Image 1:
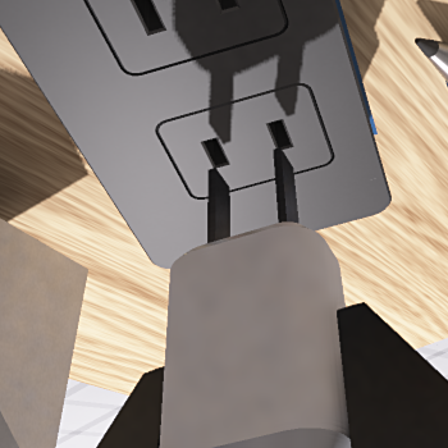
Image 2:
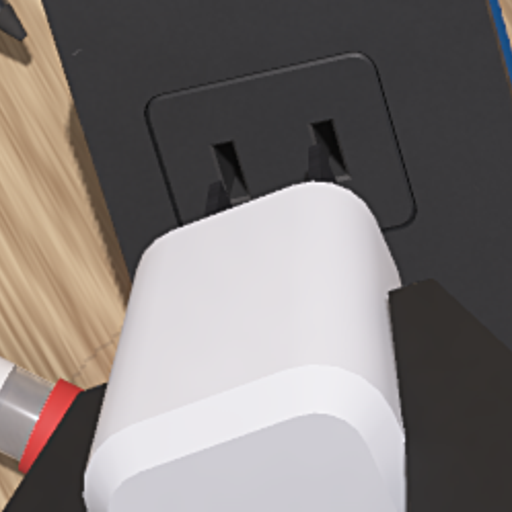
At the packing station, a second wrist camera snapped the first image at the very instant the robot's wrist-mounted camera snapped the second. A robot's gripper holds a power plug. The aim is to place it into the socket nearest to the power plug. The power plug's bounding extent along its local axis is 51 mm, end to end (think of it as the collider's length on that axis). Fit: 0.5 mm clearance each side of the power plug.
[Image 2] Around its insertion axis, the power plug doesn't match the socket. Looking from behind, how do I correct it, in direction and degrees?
Clockwise by 7°
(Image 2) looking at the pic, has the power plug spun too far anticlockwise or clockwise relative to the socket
anticlockwise
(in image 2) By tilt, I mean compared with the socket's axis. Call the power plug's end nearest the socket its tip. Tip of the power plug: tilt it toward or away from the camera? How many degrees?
Toward, 2°
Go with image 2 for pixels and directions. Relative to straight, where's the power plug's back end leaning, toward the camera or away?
It's leaning toward the camera.
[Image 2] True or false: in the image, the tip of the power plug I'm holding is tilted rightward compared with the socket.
False
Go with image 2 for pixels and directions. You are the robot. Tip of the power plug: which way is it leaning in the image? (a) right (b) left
b
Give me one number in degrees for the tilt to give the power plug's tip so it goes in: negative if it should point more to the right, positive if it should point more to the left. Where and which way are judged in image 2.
-3°
